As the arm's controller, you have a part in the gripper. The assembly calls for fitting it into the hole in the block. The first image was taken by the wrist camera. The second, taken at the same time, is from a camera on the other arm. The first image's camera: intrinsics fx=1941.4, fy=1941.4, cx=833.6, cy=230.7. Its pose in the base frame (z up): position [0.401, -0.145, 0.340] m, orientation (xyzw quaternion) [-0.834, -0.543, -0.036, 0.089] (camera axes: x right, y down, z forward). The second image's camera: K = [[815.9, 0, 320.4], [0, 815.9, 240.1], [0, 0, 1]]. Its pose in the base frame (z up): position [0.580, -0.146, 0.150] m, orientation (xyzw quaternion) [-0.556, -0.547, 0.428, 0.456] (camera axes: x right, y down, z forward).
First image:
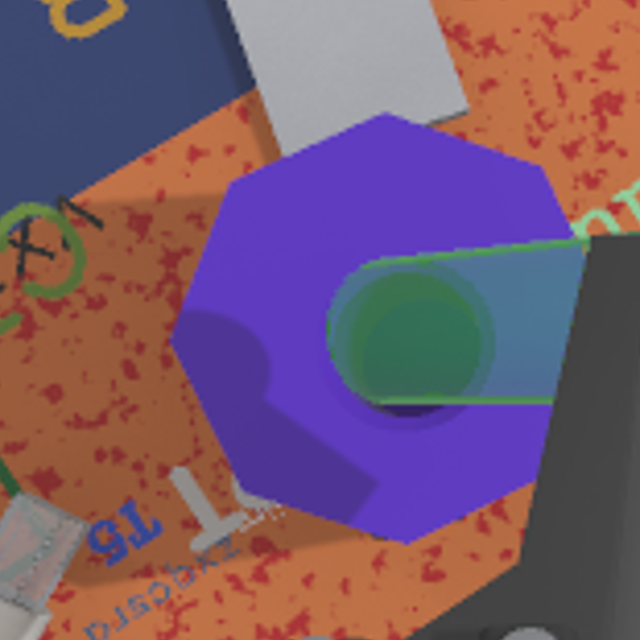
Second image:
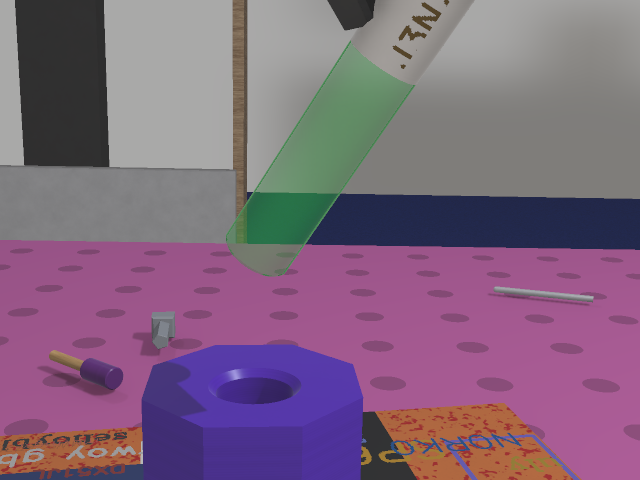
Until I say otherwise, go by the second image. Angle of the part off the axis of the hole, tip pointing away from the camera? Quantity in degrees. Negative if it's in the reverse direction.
17.8
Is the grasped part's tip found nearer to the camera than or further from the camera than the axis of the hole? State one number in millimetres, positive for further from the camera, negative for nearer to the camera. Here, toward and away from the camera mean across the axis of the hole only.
0
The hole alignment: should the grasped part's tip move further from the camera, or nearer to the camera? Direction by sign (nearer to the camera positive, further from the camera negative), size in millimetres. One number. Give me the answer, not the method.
0
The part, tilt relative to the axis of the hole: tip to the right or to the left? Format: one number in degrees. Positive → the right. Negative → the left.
-29.3
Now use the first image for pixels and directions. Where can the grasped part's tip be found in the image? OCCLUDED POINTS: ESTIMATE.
(389, 331)
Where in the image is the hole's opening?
(406, 343)
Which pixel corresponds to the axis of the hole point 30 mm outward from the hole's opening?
(391, 330)
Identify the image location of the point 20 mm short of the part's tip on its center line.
(480, 326)
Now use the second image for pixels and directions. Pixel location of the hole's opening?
(254, 385)
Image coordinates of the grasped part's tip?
(254, 255)
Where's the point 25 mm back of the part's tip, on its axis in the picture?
(307, 176)
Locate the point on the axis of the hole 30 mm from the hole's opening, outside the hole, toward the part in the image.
(255, 272)
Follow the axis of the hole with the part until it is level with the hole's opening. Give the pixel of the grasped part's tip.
(254, 385)
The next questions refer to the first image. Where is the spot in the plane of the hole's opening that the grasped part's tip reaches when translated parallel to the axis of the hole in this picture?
(406, 346)
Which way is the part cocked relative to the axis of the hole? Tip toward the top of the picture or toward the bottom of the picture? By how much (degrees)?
0.9 degrees up
